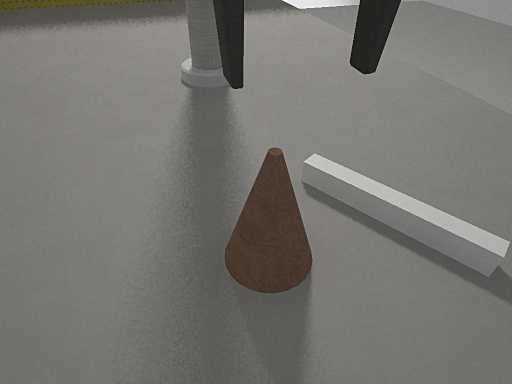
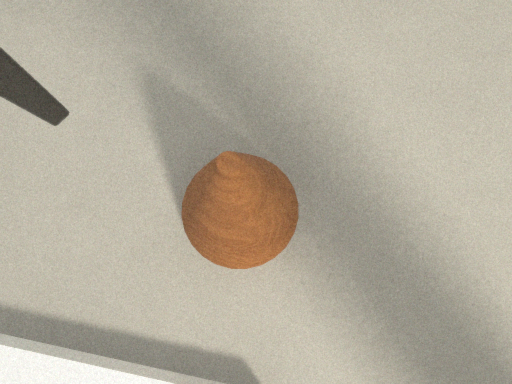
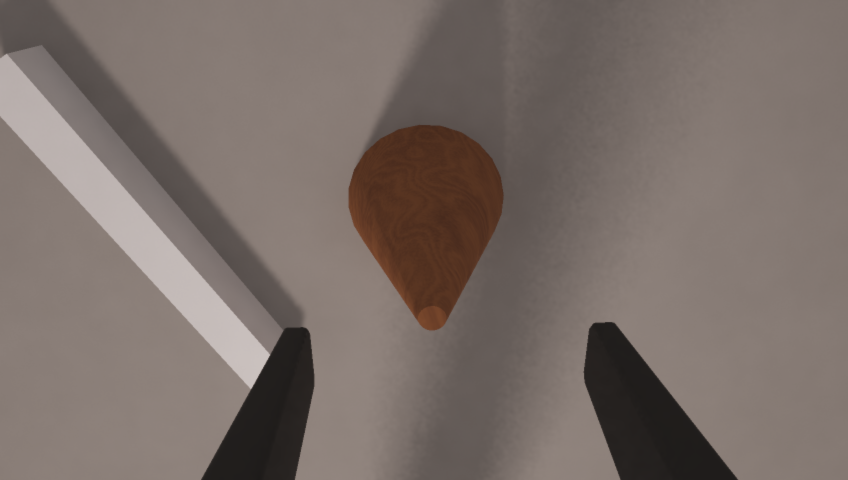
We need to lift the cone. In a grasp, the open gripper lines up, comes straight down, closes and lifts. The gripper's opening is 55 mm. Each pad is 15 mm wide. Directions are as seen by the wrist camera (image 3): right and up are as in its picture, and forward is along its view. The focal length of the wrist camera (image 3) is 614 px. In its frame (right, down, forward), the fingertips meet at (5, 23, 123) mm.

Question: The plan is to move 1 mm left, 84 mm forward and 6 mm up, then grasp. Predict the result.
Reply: It's held firmly, and lifts cleanly.

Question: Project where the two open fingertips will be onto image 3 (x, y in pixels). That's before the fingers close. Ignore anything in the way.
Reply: (354, 290) and (517, 288)

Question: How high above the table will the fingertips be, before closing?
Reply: 75 mm

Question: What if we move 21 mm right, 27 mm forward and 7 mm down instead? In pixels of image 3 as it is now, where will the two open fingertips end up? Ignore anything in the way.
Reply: (420, 362) and (644, 358)

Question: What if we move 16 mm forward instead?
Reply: (325, 342) and (567, 338)

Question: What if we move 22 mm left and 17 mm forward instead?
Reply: (228, 341) and (468, 337)

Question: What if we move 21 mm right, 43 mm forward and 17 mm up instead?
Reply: (420, 262) and (623, 259)
